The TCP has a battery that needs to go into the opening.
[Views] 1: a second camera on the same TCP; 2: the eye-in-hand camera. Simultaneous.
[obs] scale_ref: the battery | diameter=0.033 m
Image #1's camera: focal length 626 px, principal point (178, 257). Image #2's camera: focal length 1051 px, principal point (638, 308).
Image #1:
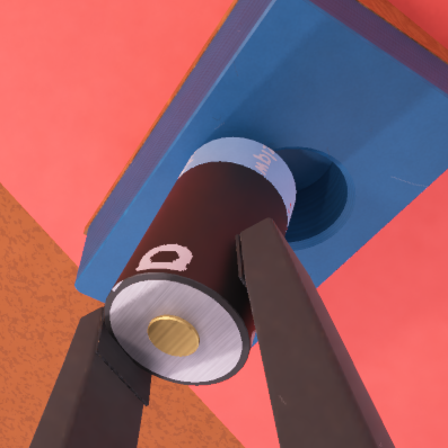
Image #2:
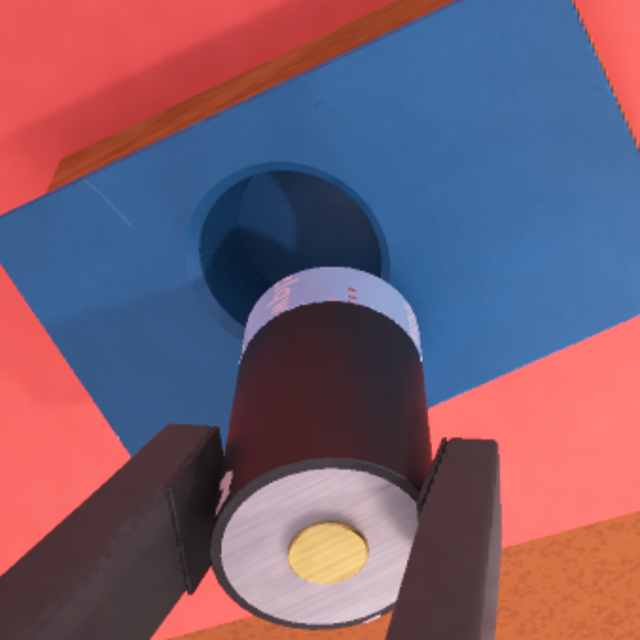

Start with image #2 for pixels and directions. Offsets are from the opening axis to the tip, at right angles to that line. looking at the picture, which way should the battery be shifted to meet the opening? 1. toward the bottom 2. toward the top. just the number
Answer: 2

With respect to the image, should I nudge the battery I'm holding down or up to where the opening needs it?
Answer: up

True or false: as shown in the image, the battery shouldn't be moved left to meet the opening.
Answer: False

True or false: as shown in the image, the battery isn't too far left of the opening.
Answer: True

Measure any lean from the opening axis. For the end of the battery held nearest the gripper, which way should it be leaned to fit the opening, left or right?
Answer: left

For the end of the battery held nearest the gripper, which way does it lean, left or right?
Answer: right

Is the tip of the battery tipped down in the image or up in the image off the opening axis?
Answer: Up

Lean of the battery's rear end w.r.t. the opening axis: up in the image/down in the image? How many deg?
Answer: 11 deg down
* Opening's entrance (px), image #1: (288, 202)
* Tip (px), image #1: (238, 188)
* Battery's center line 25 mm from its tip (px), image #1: (216, 238)
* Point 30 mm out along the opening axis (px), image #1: (297, 271)
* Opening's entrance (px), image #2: (288, 261)
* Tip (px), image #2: (333, 340)
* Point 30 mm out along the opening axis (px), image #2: (243, 308)
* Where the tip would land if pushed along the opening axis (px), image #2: (338, 333)
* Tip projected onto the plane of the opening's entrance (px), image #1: (238, 180)

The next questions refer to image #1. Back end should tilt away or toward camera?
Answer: away

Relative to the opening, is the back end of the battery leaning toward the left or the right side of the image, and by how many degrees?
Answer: Toward the left side, 14 degrees

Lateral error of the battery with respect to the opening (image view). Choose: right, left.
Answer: Left

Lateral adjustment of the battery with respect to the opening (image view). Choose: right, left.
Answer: Right
